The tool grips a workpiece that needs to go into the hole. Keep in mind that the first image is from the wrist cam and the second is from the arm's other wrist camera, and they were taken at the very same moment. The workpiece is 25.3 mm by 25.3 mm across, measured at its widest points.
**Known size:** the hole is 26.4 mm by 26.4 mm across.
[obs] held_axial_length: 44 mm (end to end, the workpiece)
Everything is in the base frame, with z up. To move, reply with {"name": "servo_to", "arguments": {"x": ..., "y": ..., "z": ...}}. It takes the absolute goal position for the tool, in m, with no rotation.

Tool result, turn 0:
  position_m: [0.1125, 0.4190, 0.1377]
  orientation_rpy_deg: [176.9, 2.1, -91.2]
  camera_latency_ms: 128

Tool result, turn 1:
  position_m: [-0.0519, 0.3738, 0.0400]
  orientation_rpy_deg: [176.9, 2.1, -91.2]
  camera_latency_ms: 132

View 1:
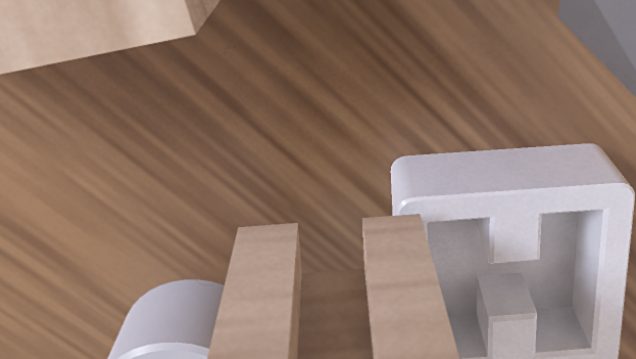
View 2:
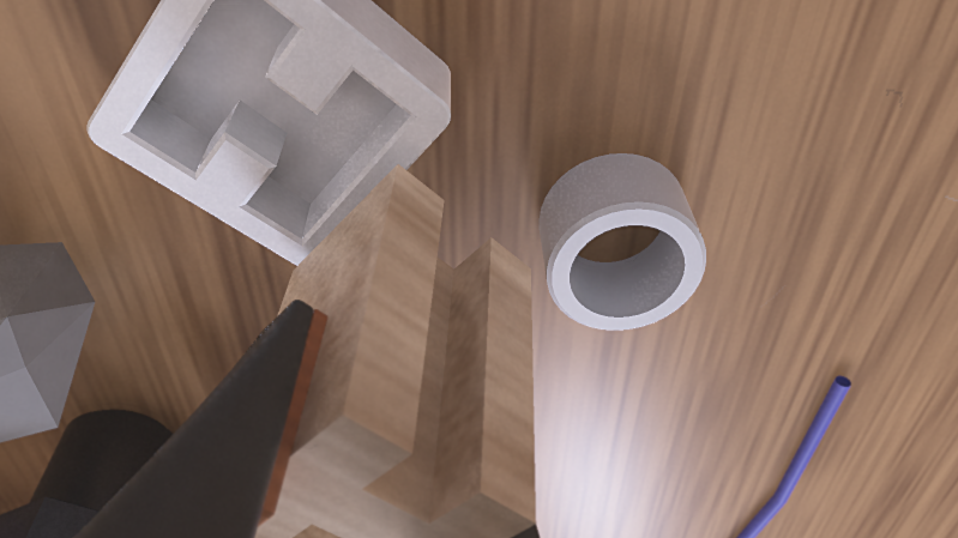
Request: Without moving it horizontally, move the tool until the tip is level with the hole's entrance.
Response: {"name": "servo_to", "arguments": {"x": -0.0519, "y": 0.3738, "z": 0.0365}}
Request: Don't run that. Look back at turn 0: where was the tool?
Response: [0.1125, 0.4190, 0.1377]
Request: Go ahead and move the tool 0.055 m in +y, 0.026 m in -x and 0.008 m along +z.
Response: {"name": "servo_to", "arguments": {"x": -0.0779, "y": 0.4288, "z": 0.0480}}
